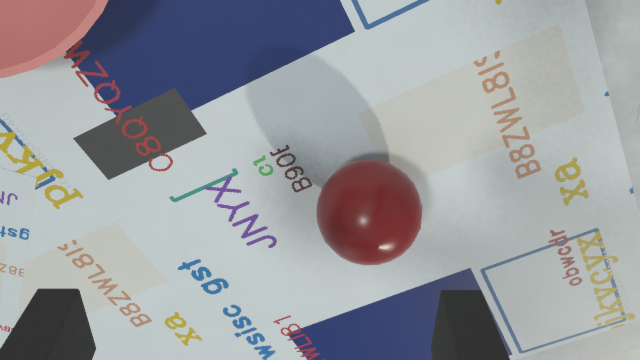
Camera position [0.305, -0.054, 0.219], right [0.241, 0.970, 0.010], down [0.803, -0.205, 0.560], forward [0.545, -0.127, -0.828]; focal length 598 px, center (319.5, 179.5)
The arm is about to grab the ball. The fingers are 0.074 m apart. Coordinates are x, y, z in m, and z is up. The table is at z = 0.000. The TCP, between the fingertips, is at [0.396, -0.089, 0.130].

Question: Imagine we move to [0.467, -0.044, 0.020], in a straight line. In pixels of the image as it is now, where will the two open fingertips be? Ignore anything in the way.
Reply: [345, 220] and [520, 221]

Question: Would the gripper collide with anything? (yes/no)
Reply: yes
